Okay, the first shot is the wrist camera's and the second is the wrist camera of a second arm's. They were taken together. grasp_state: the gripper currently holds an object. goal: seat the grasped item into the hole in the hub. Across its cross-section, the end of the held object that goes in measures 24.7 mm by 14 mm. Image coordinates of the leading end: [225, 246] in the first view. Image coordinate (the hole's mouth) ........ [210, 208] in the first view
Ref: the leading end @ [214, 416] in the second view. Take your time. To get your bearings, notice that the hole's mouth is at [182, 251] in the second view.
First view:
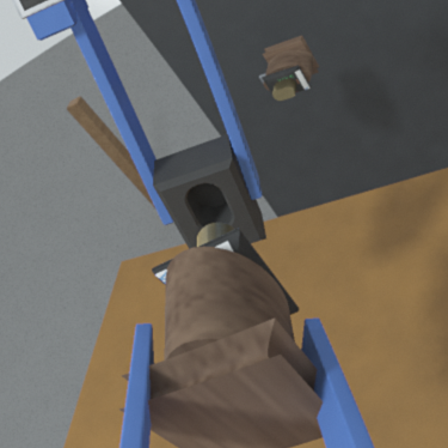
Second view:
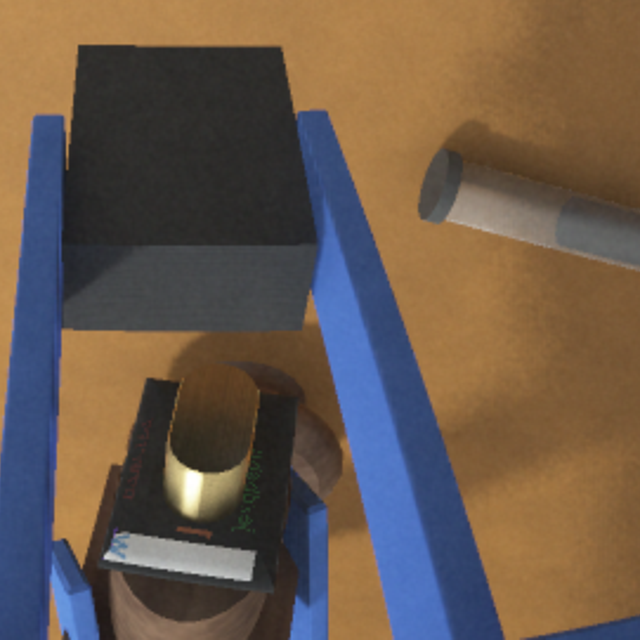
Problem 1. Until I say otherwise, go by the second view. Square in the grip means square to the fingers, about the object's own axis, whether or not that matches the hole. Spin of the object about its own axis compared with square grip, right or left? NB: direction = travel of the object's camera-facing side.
left
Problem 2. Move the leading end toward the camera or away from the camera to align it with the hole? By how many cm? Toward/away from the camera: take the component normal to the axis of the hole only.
0.74 cm away
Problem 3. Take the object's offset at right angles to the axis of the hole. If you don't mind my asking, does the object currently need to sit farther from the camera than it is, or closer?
farther
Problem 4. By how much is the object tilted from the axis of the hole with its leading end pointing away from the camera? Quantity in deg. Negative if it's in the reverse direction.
0
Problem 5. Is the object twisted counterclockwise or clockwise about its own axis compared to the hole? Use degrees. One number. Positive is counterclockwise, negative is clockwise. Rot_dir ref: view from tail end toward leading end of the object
10
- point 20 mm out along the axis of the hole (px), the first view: [212, 243]
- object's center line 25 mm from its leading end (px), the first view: [230, 302]
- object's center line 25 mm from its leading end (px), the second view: [203, 492]
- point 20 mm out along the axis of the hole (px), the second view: [176, 335]
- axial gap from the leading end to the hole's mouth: 3.20 cm
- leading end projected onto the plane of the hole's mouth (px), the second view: [231, 290]
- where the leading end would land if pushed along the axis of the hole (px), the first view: [219, 188]
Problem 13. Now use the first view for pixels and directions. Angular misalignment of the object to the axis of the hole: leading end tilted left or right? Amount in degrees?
0°
